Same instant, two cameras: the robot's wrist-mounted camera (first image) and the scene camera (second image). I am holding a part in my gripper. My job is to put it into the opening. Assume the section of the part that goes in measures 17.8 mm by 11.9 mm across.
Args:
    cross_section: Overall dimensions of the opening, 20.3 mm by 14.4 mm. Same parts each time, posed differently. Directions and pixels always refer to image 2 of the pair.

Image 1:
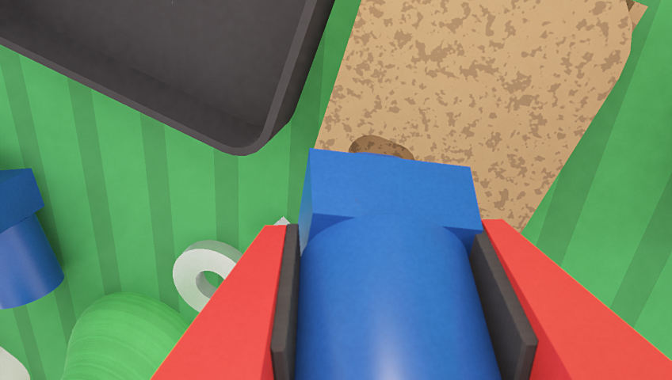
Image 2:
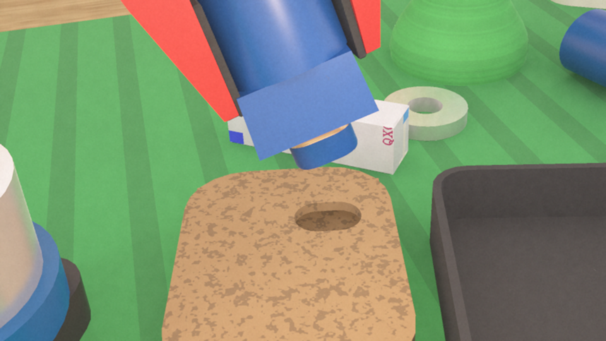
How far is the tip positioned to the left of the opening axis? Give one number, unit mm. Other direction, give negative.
-0.8
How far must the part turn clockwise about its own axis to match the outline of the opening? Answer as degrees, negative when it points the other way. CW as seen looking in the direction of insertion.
+7
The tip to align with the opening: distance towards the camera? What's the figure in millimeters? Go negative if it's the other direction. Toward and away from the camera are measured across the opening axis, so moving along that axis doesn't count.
-10.1
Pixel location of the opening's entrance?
(327, 216)

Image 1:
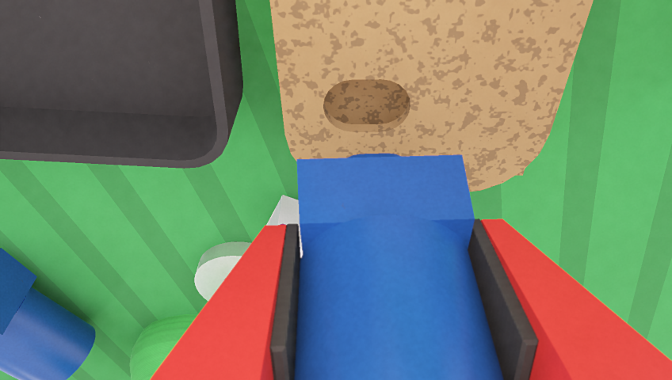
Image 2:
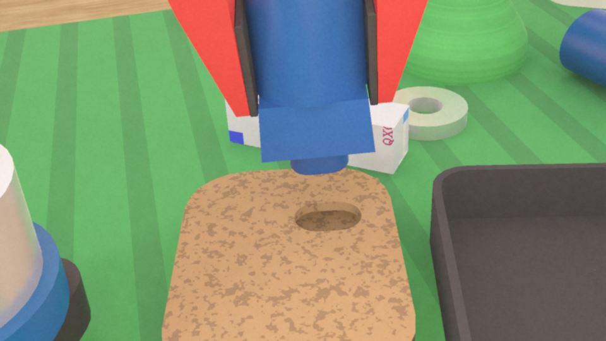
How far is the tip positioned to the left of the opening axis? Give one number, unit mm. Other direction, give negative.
+1.8
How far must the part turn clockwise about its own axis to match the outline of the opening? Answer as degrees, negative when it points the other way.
0
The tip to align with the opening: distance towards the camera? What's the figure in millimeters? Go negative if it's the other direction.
+9.5
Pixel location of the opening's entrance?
(327, 216)
